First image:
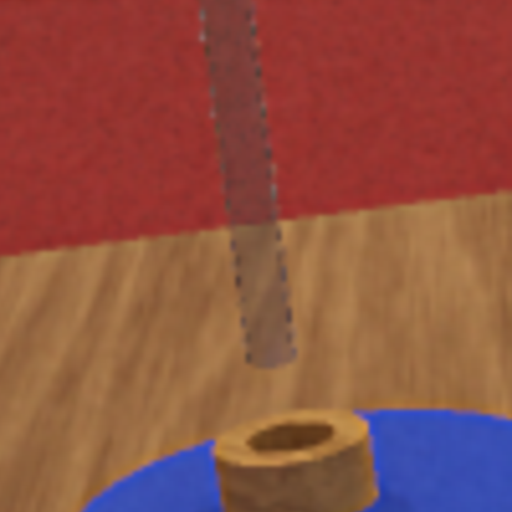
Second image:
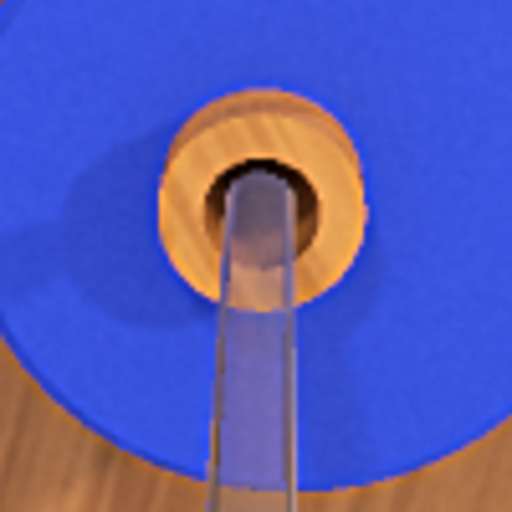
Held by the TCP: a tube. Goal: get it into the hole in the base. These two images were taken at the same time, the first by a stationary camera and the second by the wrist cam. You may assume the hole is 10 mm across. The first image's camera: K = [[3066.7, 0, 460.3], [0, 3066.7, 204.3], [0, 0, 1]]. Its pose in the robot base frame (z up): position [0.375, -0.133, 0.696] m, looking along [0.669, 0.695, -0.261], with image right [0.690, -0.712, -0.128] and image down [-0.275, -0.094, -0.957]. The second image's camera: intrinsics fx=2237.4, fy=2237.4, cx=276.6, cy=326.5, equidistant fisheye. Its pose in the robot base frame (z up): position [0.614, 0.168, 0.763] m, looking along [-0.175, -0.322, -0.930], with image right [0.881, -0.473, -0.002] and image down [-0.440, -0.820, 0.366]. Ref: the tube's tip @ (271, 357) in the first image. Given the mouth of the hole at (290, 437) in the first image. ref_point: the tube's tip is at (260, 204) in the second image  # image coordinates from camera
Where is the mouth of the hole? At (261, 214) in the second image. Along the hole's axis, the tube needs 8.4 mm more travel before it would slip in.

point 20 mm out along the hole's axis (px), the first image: (264, 266)
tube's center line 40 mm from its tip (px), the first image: (227, 18)
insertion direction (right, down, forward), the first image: [0.13, 0.96, 0.26]
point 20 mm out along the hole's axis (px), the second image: (259, 298)
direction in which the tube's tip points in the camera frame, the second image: [0.01, -0.48, 0.88]
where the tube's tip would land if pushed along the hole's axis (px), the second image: (261, 172)
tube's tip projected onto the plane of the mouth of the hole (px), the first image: (282, 427)
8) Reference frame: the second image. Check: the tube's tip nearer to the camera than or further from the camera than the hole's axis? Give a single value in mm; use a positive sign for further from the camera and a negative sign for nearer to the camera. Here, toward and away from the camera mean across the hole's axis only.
-4
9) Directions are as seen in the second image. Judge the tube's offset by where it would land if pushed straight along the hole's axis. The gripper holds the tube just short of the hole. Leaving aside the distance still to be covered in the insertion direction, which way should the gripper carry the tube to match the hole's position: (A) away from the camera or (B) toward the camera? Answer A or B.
A
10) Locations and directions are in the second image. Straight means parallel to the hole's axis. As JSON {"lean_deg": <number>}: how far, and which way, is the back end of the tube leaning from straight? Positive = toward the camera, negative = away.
{"lean_deg": -7}
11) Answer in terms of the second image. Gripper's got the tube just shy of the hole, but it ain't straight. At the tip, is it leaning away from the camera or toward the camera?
Toward
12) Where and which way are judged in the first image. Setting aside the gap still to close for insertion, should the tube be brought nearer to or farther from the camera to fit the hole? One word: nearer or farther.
nearer
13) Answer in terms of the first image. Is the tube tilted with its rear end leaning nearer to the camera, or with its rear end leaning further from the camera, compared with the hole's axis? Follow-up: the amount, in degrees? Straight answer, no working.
nearer, 7°
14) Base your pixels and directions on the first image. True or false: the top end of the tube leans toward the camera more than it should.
True
